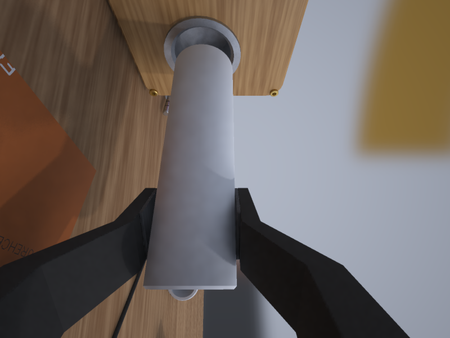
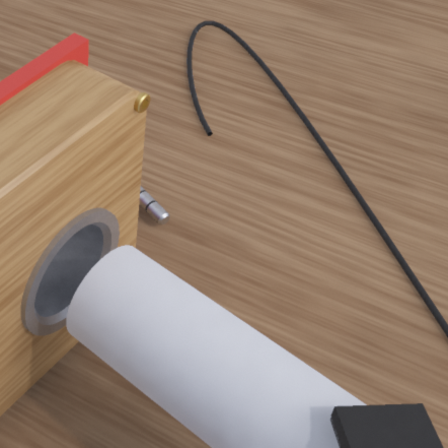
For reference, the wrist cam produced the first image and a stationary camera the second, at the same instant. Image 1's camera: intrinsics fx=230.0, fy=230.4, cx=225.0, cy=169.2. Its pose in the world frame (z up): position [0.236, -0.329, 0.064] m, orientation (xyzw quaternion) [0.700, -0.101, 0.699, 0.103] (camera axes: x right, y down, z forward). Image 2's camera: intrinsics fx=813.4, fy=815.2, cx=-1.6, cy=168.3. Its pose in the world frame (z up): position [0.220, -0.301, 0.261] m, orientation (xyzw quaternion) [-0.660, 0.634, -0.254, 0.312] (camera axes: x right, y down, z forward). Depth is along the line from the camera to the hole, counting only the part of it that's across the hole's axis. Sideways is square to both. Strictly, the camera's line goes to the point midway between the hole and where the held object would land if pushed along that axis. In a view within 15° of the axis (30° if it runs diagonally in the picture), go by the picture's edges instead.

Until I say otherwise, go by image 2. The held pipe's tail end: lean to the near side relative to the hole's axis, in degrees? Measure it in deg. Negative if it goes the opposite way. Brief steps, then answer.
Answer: If it were straight, the held pipe would be seen about 68° from end-on
It's seen about 66° from end-on
Its tail end leans 68 - 66 = 2° to the near side, so its tip points to the far side
Final answer: +2
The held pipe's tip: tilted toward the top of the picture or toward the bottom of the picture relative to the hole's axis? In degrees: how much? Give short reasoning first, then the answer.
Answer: Tip at (103, 291)
50 mm back along its center line: (232, 386)
If it were straight, that would be at (237, 381)
The difference has a component of 7.0 px toward the bottom of the picture
At about 3.44 px/mm, that's 7.0 / 3.44 = 2.0 mm
Its tail end leans asin(2.0 / 50) = 2° that way, so its tip points toward the top of the picture
Final answer: up, 2°
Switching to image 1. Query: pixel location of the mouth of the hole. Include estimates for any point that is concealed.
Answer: (202, 56)
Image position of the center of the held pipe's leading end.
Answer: (204, 70)
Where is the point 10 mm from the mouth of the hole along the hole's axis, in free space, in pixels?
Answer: (202, 68)
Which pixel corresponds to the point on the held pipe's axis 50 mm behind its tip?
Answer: (199, 138)
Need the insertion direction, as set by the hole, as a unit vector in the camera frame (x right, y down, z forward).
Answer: [0.00, -0.91, 0.41]
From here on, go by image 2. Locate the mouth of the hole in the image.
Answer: (74, 274)
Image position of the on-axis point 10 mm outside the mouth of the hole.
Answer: (97, 289)
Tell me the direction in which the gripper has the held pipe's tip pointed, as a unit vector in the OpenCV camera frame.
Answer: [-0.68, -0.47, 0.57]
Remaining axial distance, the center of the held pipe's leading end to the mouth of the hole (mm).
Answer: 12.4 mm
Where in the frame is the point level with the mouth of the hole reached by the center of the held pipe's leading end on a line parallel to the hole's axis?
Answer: (74, 271)
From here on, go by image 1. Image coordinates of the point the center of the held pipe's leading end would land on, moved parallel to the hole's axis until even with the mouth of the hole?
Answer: (204, 56)
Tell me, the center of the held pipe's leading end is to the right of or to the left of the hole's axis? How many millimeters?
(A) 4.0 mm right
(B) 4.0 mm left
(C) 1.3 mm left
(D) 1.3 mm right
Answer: D
